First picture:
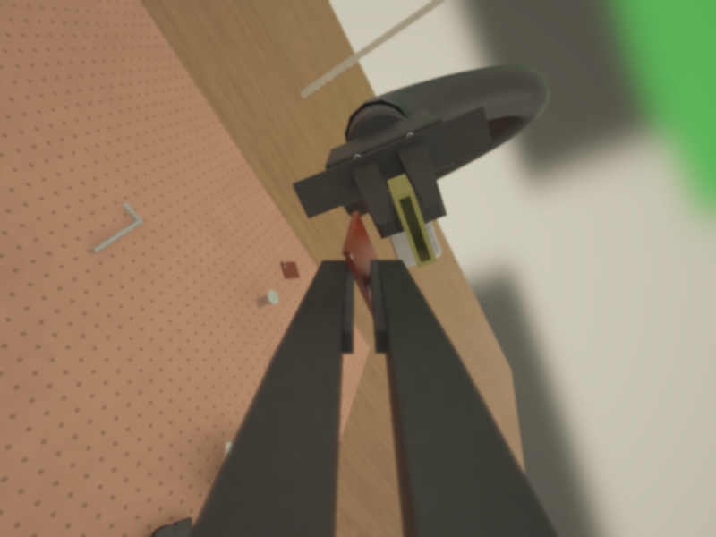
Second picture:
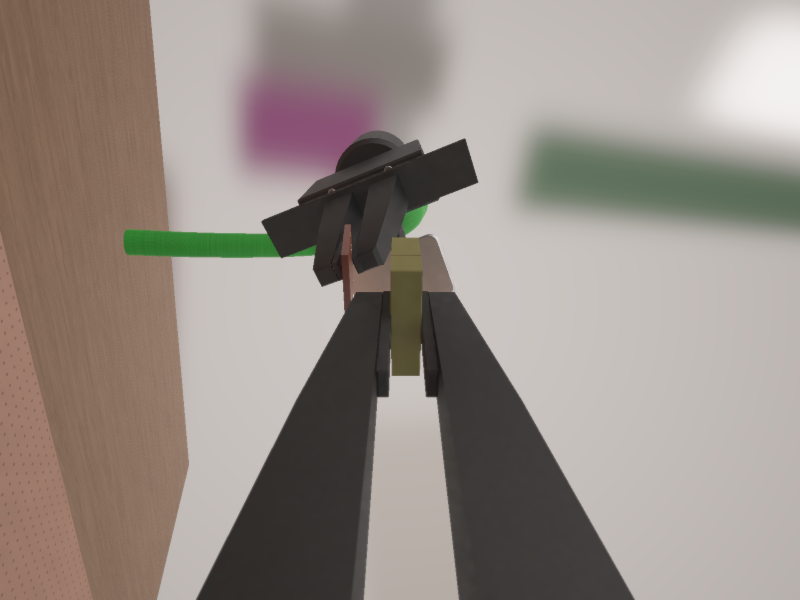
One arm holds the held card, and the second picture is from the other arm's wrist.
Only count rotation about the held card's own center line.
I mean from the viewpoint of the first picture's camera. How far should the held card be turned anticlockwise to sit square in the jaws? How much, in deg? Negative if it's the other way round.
-22
